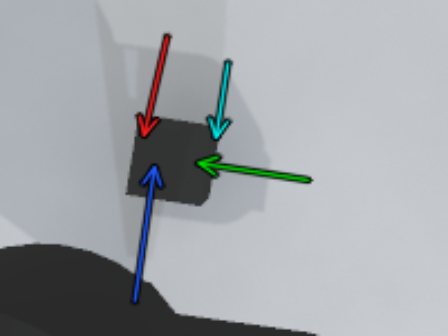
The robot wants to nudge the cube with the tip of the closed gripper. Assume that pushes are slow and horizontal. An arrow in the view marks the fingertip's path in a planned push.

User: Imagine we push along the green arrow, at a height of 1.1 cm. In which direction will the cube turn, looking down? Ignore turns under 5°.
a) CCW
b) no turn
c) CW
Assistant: b
